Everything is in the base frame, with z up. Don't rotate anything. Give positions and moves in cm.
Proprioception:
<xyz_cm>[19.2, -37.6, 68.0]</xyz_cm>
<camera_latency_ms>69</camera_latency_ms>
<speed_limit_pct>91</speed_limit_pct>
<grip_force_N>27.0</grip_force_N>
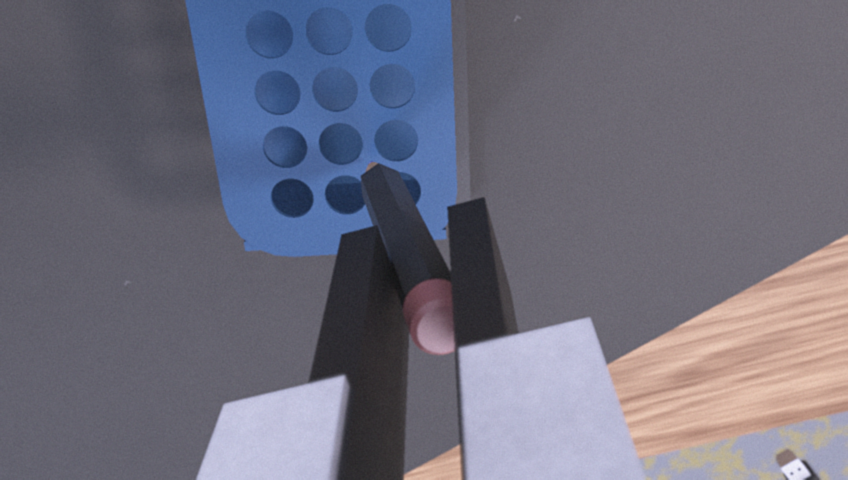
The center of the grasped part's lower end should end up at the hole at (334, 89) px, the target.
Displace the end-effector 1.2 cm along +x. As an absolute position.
[20.4, -37.6, 68.0]

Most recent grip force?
27.0 N
